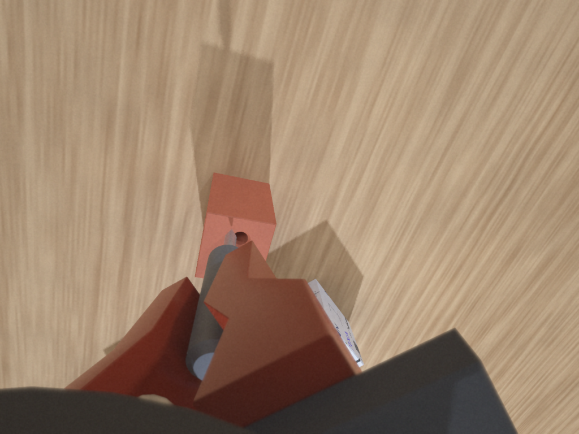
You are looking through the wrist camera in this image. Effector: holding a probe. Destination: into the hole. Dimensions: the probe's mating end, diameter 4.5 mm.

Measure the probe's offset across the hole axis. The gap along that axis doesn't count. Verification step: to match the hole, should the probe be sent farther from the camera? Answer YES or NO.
YES
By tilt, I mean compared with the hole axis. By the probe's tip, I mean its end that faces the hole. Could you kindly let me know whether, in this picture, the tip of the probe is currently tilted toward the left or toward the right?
The tip is tilted toward the right.
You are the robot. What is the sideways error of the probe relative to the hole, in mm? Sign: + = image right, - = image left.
-3.6 mm
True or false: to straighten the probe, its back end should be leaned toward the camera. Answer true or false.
false
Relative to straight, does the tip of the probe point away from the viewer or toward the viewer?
away
